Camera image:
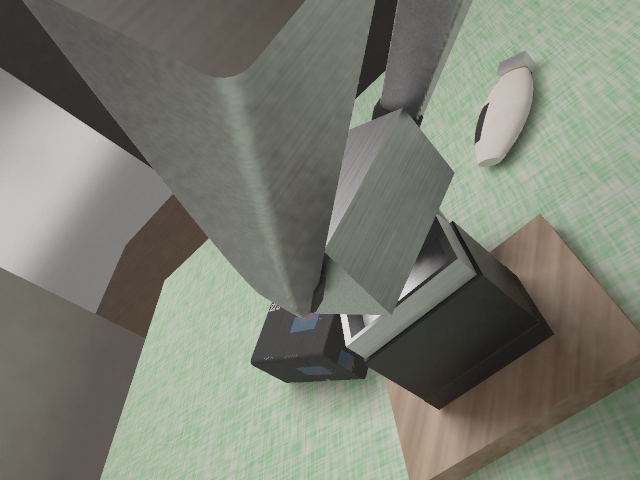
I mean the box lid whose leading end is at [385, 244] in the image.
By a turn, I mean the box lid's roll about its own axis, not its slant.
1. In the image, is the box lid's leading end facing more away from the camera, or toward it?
Away

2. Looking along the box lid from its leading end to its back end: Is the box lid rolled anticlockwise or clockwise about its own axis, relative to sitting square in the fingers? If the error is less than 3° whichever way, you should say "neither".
Clockwise
